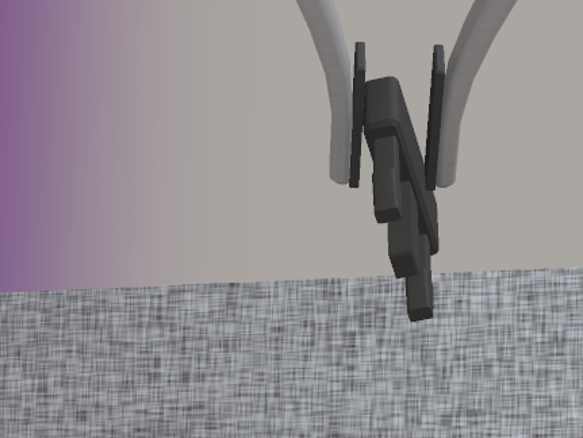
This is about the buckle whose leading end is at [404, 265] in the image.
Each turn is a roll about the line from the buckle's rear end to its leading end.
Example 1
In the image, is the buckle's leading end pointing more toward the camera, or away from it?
toward
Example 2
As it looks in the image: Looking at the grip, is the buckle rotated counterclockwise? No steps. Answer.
yes
